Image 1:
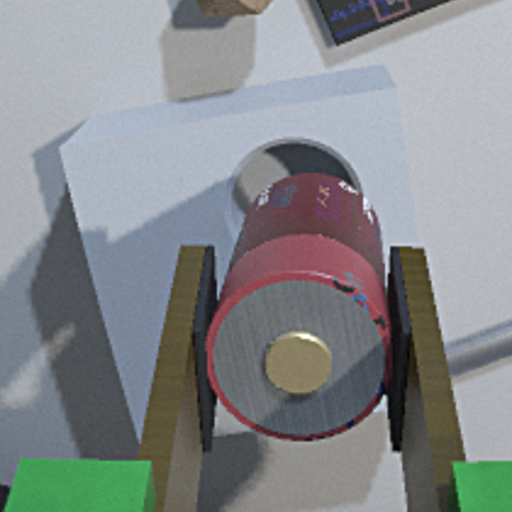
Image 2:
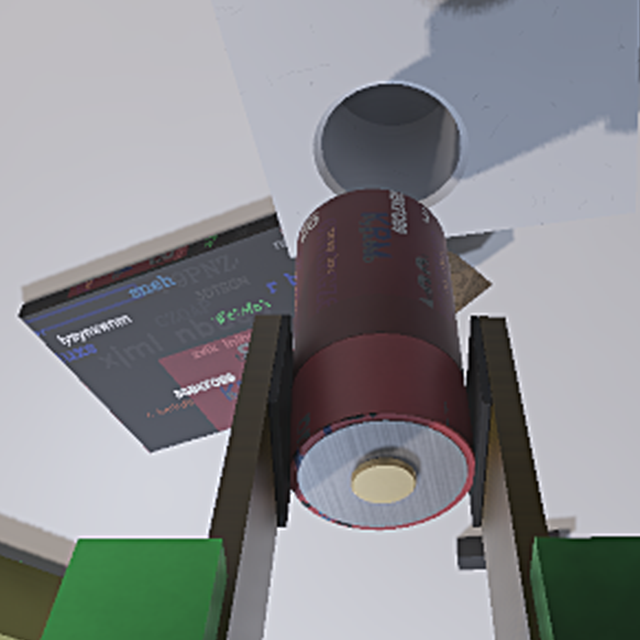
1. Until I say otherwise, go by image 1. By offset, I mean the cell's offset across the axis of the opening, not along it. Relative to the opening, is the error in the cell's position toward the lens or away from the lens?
Toward the lens

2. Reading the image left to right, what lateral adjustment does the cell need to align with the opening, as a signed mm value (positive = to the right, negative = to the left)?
-4 mm

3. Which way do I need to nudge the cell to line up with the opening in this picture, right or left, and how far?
Left, 4 mm

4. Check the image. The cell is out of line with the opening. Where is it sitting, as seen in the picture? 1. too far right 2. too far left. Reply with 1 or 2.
1

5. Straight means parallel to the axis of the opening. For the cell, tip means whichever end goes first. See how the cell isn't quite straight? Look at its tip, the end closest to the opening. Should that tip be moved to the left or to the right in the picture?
Left

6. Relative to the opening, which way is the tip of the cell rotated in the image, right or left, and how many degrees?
Right, 2.4 degrees
